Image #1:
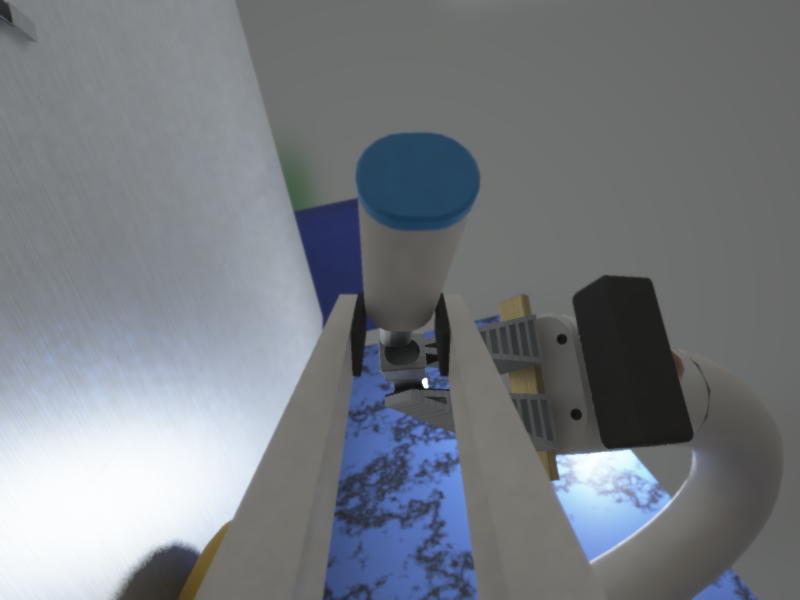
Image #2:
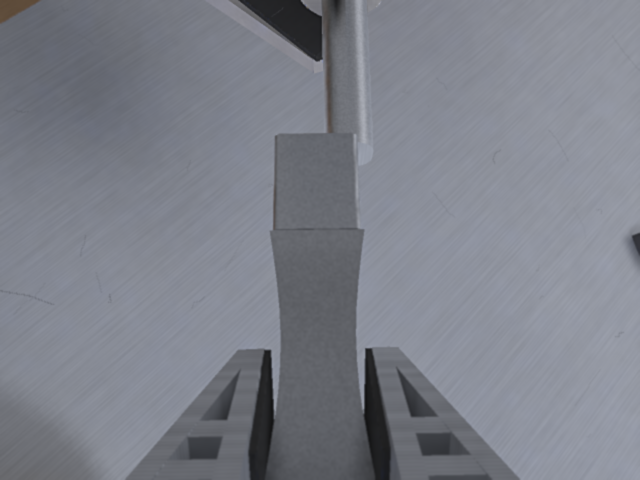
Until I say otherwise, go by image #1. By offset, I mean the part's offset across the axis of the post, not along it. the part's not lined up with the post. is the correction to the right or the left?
to the left

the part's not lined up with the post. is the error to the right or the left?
to the right

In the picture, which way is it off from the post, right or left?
right

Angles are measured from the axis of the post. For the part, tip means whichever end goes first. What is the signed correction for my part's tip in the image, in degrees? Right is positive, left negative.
7°

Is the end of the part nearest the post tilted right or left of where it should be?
left

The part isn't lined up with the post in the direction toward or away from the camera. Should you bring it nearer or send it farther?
Farther

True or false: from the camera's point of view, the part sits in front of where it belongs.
True
